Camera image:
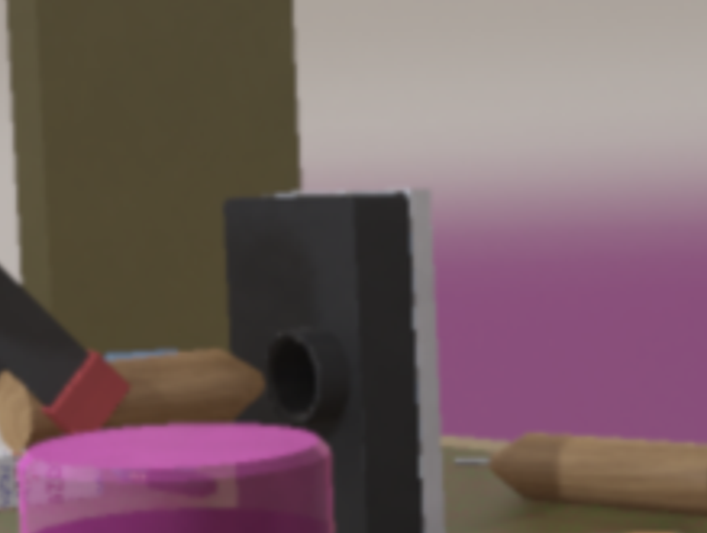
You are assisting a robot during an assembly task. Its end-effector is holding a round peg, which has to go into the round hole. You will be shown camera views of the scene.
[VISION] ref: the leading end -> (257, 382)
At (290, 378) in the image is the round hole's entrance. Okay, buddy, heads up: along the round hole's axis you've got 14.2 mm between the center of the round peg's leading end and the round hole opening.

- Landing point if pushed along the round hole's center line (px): (290, 378)
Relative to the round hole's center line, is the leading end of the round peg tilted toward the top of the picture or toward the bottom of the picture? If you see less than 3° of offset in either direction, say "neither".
neither
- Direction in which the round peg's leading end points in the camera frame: [0.87, -0.06, 0.49]
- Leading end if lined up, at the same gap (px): (257, 382)
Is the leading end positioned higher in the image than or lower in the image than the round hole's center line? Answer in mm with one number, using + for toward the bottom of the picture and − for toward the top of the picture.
+0.1
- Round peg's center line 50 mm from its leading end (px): (134, 396)
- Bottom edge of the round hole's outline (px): (295, 416)
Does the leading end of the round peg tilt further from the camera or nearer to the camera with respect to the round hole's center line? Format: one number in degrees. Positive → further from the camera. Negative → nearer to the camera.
0.0
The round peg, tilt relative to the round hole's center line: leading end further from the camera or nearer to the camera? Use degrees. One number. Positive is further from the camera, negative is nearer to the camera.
0.0
